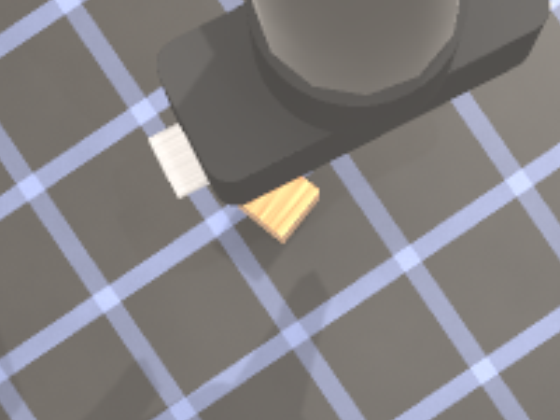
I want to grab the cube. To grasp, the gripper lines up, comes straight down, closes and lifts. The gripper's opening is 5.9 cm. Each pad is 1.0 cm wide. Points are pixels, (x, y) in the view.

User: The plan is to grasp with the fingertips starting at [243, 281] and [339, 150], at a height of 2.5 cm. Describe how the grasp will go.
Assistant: The fingers miss it, and close on air.
